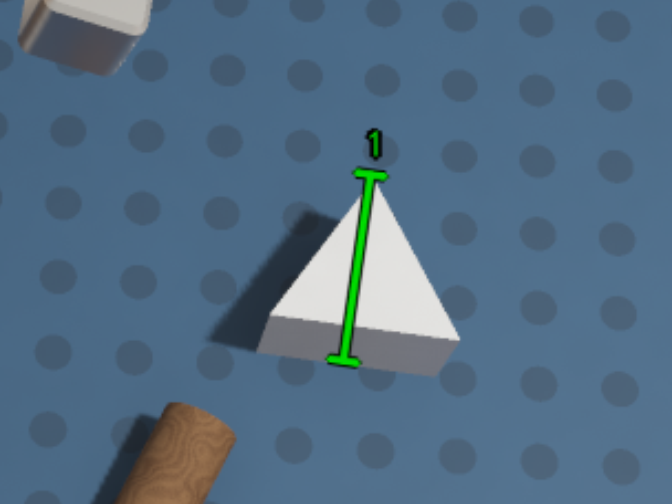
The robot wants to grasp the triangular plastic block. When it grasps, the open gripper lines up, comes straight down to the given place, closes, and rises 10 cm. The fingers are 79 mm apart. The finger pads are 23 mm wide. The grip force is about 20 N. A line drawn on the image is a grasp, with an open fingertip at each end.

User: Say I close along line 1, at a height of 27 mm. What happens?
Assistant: It's held firmly, and lifts cleanly.
